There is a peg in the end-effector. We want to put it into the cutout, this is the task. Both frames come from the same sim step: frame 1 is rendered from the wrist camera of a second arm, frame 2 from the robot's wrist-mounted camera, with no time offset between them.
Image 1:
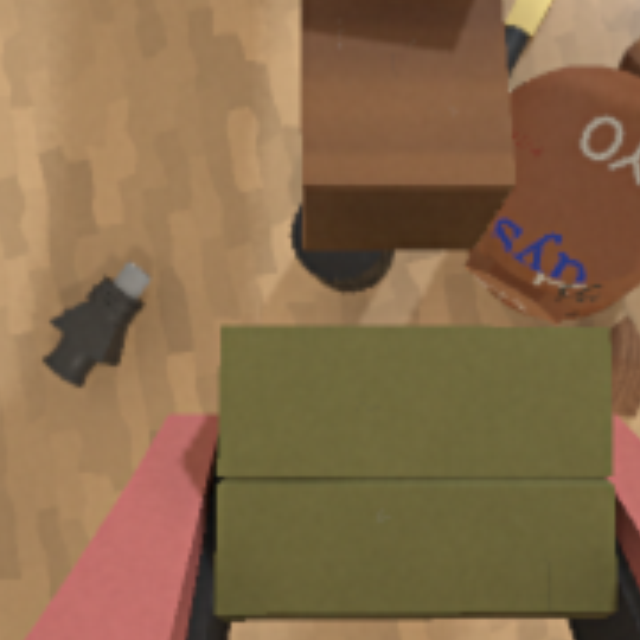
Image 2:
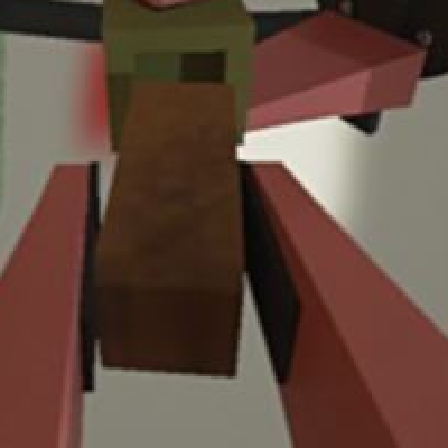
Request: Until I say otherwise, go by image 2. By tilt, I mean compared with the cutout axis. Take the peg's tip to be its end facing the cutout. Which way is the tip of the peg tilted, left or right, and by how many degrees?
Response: Right, 9 degrees
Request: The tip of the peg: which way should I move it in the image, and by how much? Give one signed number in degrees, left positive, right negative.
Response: 9°
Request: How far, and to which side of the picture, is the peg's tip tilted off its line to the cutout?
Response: 9° to the right
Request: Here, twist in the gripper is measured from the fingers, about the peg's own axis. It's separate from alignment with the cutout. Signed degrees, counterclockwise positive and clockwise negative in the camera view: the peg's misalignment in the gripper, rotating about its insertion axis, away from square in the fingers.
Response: 3°
